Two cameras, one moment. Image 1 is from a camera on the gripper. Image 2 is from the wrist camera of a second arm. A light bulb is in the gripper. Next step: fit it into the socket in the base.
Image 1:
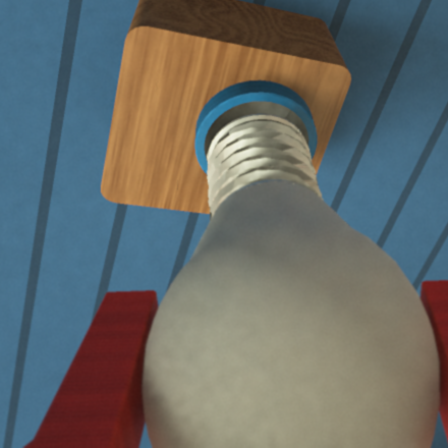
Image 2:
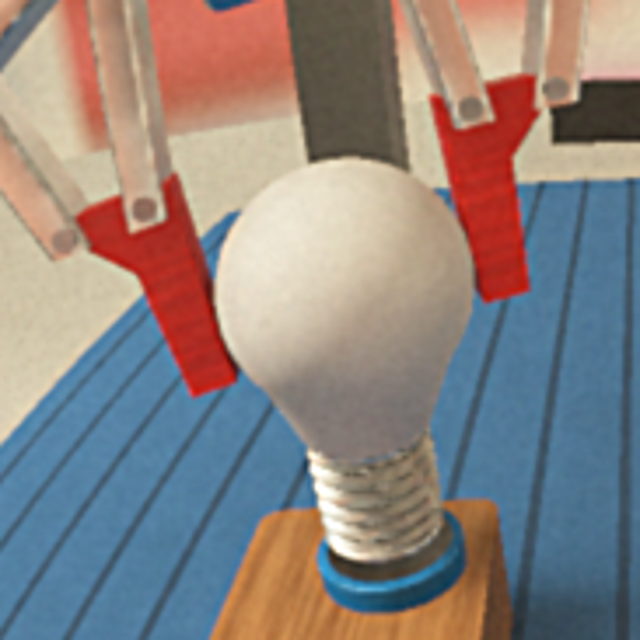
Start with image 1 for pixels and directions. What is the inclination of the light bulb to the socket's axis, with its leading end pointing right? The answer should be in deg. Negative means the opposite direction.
-1
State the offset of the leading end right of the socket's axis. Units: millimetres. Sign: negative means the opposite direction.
-0.1
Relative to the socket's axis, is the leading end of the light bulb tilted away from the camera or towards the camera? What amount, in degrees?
towards, 2°
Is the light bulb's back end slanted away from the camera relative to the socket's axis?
yes
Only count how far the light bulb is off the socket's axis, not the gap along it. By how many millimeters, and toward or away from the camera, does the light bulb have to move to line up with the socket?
0.6 mm away from the camera.
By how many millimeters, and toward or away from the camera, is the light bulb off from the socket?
0.6 mm toward the camera.
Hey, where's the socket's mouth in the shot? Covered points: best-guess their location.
(257, 146)
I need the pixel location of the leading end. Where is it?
(257, 152)
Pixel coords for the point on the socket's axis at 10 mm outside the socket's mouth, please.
(260, 170)
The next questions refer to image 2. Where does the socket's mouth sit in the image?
(389, 542)
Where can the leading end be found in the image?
(385, 527)
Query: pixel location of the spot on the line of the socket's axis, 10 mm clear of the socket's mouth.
(380, 503)
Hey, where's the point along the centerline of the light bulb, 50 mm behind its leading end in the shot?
(348, 314)
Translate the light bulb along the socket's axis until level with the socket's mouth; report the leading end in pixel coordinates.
(388, 540)
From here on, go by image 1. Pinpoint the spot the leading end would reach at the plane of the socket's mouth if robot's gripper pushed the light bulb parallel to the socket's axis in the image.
(256, 144)
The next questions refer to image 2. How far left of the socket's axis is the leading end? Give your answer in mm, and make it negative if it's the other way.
0.1
